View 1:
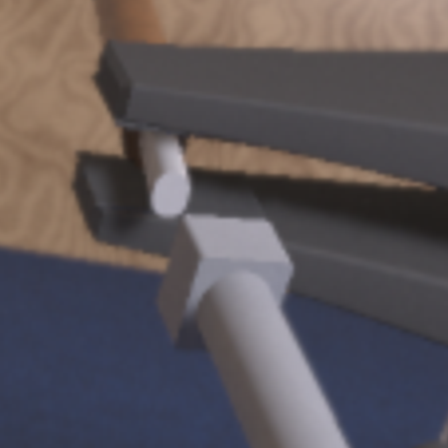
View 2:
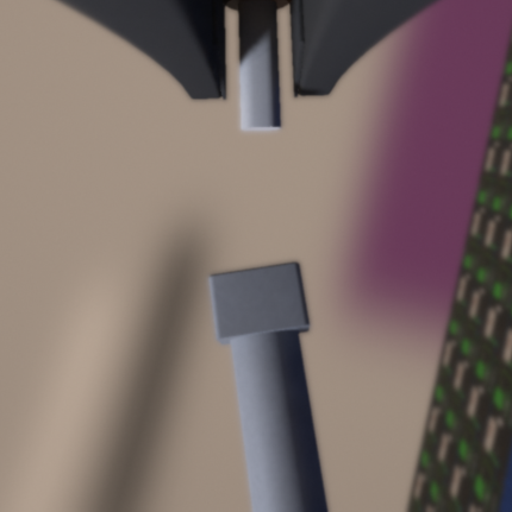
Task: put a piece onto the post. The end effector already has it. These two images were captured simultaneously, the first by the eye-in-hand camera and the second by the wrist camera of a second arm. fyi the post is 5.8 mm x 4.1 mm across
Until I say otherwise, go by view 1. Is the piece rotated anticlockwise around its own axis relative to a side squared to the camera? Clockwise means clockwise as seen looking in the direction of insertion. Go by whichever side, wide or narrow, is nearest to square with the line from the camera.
no
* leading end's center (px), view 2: x=255, y=273
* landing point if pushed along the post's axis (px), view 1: x=192, y=187
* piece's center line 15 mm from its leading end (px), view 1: x=253, y=348
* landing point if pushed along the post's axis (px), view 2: x=251, y=127

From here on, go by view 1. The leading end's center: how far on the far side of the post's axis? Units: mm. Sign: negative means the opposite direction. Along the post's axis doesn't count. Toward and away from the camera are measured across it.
-0.2

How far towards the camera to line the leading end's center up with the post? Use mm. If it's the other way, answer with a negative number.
-0.2
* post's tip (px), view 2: x=261, y=129

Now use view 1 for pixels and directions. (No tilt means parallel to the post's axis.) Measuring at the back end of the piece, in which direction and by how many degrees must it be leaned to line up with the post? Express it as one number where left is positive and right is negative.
+7°

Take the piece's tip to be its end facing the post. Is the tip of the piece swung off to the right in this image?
No.

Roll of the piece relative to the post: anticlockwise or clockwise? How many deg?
anticlockwise, 1°

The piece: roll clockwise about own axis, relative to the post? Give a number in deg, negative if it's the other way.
-1

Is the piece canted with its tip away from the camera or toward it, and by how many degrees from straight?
Tip toward the camera, 11°

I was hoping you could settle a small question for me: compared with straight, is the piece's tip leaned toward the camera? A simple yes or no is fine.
Yes
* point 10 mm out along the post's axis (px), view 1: x=179, y=230
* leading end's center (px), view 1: x=212, y=262
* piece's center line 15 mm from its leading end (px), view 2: x=272, y=392
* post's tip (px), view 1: x=170, y=194

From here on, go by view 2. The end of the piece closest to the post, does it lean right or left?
It leans left.

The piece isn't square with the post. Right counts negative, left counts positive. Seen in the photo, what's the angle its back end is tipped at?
-7°
